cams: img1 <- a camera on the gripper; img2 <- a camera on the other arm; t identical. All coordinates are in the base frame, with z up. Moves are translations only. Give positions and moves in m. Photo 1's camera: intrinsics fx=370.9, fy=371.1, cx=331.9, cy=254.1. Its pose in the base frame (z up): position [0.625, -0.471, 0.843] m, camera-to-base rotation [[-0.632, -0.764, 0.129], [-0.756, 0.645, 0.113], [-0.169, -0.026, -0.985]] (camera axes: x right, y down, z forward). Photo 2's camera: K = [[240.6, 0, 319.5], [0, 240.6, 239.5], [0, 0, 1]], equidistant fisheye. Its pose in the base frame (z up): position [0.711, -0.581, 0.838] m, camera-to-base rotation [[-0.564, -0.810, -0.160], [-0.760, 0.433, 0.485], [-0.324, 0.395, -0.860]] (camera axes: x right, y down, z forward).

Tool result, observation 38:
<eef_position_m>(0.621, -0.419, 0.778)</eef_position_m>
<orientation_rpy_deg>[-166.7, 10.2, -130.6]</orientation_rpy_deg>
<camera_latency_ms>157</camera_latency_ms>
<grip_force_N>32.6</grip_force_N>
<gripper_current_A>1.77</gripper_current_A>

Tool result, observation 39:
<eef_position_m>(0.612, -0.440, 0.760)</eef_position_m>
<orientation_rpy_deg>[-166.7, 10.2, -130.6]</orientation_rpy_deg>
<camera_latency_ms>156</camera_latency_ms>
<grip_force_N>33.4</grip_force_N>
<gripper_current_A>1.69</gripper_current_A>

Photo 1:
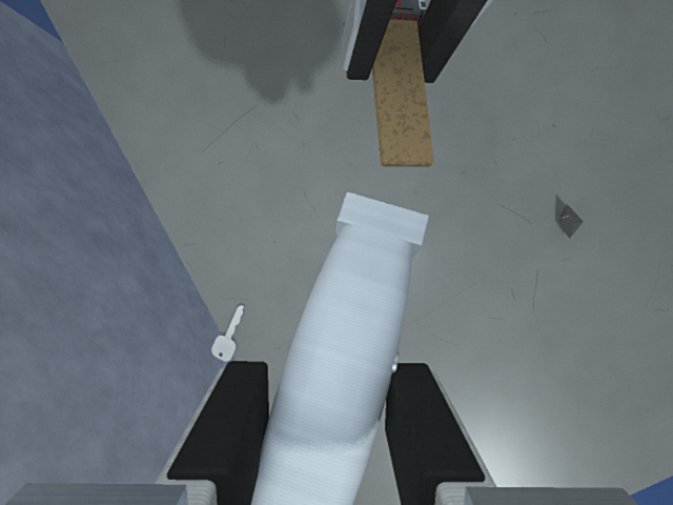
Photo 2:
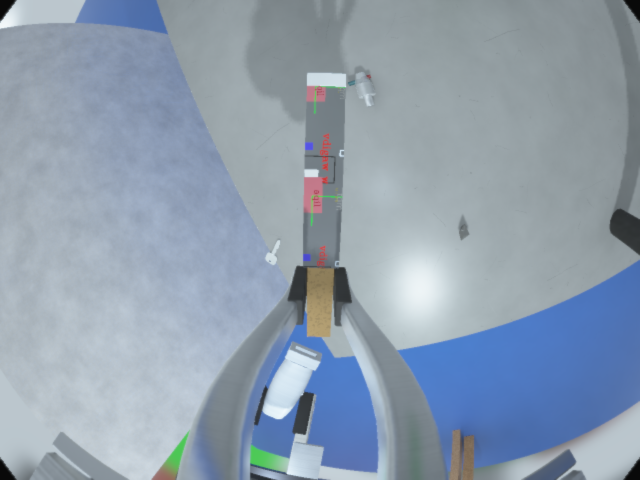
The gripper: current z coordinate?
0.760

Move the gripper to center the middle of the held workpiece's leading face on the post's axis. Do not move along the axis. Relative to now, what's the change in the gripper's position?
(-0.004, -0.005, -0.002)

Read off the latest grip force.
33.4 N

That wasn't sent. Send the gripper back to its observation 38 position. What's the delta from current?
(0.009, 0.021, 0.018)
